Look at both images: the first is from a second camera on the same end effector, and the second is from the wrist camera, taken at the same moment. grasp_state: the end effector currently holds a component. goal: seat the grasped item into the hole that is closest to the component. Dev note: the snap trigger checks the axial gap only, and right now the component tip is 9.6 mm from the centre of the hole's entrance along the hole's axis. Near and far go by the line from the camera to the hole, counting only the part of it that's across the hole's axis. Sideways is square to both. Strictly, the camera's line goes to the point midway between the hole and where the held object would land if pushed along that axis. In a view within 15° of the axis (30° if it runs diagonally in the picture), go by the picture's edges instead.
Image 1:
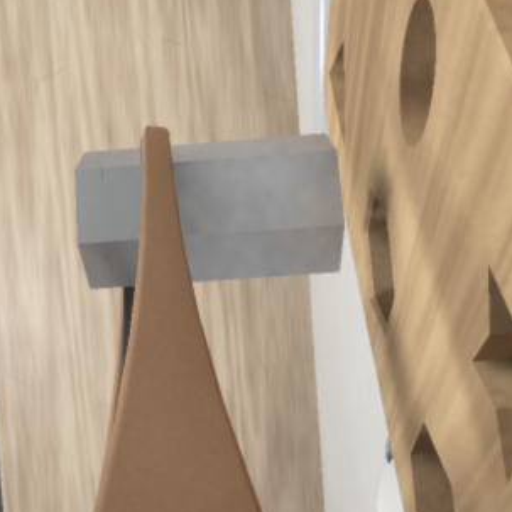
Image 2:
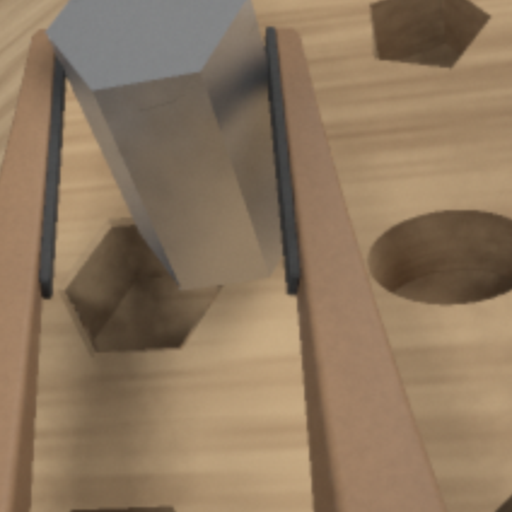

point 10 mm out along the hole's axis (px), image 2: (126, 247)
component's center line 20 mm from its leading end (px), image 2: (194, 143)
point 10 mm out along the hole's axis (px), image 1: (327, 263)
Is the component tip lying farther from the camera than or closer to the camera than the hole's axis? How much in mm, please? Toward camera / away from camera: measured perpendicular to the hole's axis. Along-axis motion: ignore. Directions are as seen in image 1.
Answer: 10.3 mm closer
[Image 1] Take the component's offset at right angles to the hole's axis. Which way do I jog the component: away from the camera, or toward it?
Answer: away
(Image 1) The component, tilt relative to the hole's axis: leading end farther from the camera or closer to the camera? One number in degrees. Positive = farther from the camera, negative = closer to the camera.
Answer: 0.0
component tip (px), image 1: (332, 201)
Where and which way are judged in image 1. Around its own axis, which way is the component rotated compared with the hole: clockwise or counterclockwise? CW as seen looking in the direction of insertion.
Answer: counterclockwise
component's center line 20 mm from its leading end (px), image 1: (227, 209)
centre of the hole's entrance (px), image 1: (377, 260)
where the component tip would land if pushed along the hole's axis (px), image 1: (382, 197)
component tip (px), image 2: (222, 220)
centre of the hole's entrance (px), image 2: (142, 280)
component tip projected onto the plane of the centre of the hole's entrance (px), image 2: (234, 252)
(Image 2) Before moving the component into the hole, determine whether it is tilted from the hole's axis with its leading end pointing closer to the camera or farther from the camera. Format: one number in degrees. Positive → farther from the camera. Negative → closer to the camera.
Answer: 0.0
